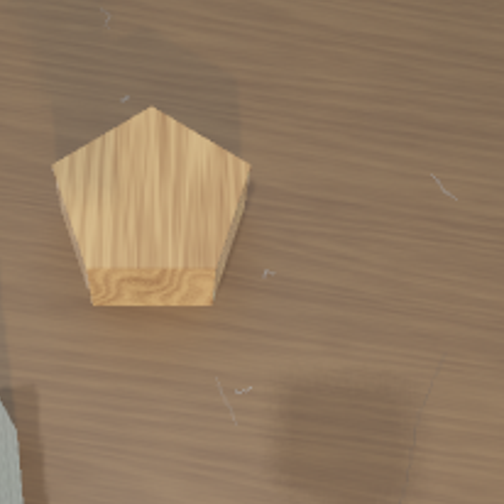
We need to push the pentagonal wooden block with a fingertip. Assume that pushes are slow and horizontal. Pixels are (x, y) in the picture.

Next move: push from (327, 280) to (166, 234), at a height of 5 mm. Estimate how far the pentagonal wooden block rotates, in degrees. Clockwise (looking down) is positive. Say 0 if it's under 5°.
0
